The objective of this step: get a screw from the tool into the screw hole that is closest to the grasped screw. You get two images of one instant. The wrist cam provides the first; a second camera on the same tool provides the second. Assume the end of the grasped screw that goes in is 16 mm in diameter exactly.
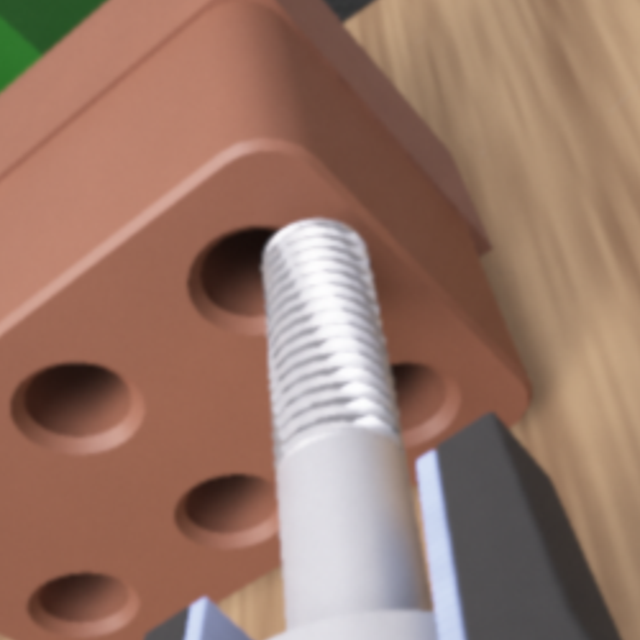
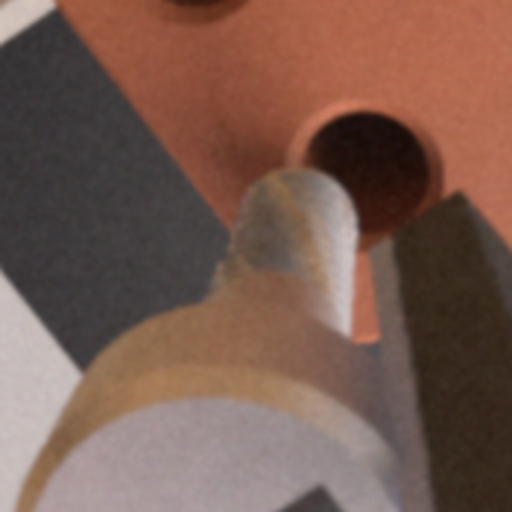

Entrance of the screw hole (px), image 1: [258, 282]
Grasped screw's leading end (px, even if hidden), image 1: [315, 258]
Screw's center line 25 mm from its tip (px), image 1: [330, 382]
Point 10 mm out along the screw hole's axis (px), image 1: [263, 324]
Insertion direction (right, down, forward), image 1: [-0.14, -0.62, 0.77]
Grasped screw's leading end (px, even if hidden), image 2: [297, 222]
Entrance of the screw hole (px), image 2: [363, 177]
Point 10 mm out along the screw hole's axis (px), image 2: [358, 202]
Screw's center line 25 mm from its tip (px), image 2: [282, 291]
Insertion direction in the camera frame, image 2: [0.14, -0.20, 0.97]
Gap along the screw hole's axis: 2.9 mm
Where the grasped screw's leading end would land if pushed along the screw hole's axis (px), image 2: [299, 215]
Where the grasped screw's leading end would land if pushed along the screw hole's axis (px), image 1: [312, 247]
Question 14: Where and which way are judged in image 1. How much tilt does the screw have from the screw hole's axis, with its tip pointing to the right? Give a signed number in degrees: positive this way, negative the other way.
3
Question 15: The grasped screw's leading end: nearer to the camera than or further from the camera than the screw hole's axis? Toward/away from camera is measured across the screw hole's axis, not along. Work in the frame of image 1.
Nearer
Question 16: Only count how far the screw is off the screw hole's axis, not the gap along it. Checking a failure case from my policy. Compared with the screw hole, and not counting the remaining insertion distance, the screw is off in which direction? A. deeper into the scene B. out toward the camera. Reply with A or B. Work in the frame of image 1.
B
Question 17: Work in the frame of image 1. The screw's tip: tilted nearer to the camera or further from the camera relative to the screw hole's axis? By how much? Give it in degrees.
2 degrees nearer
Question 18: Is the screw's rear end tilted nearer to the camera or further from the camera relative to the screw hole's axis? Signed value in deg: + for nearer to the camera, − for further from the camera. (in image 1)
-2
